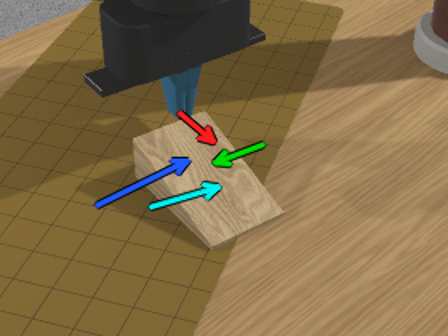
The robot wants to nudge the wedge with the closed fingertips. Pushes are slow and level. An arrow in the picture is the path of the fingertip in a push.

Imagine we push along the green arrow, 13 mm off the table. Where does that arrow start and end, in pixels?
From (262, 145) to (215, 162)

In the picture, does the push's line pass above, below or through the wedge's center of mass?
Through it

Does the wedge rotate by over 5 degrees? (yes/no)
no
